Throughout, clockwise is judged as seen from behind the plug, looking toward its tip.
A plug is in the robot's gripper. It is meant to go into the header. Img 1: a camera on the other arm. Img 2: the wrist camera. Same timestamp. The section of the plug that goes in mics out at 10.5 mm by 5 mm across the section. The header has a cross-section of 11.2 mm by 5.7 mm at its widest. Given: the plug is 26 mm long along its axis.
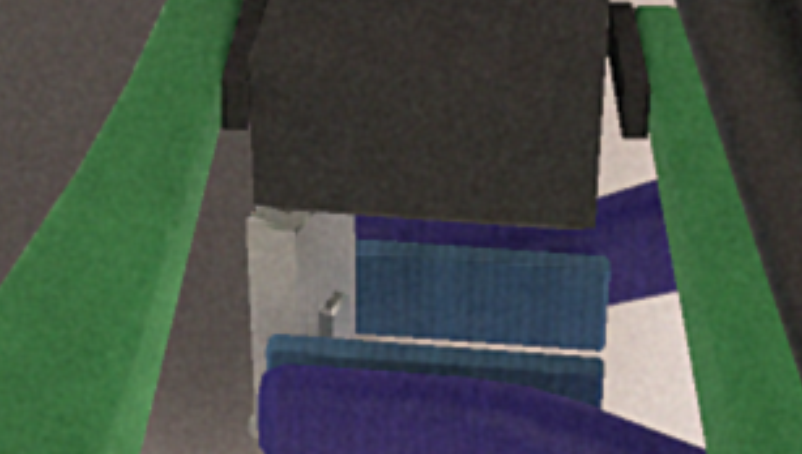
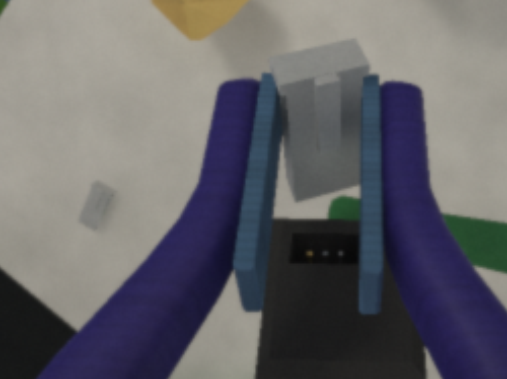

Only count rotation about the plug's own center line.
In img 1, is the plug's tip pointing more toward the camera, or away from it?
toward

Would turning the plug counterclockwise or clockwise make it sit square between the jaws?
clockwise

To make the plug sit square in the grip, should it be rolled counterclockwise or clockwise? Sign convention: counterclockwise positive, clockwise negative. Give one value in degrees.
-20
